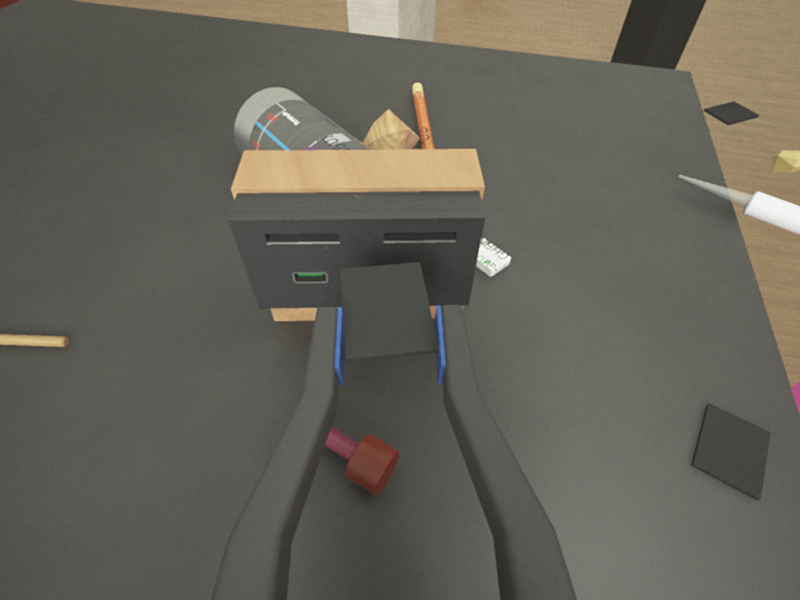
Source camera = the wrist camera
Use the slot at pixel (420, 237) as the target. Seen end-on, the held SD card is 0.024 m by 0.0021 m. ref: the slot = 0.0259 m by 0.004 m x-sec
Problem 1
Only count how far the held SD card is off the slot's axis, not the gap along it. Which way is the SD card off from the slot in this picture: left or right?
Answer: left
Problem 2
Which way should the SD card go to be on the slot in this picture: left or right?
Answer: right
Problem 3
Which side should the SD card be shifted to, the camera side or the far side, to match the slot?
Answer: The far side, 13.5 mm.
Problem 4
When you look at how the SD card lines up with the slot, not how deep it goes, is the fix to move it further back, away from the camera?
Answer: Yes
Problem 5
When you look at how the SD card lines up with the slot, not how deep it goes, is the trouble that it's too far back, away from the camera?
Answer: No
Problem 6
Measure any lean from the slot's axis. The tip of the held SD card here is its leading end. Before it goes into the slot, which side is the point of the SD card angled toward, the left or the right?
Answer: It's angled toward the left.
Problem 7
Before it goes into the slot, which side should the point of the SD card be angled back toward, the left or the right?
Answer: It should be angled back toward the right.
